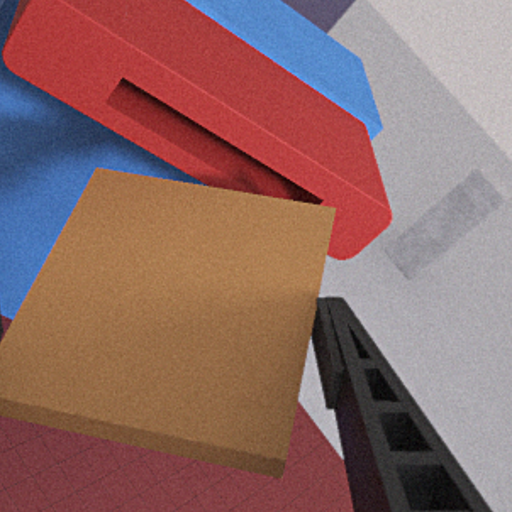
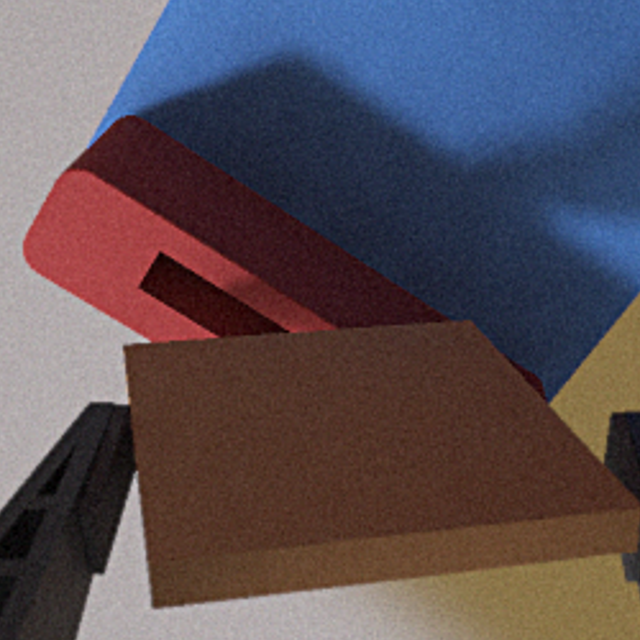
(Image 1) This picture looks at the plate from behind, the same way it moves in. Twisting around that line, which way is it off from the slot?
Counterclockwise.
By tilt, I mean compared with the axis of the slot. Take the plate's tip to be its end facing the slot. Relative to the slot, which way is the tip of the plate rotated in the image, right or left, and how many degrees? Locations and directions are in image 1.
Right, 14.3 degrees
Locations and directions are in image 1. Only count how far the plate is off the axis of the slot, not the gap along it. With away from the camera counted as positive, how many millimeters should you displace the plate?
-6.6 mm
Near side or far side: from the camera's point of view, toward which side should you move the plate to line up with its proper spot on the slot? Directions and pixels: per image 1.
Near side
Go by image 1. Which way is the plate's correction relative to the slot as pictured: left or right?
Right
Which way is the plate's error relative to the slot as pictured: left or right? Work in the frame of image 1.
Left
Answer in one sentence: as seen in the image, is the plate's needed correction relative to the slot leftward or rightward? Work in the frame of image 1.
Its needed correction is rightward.
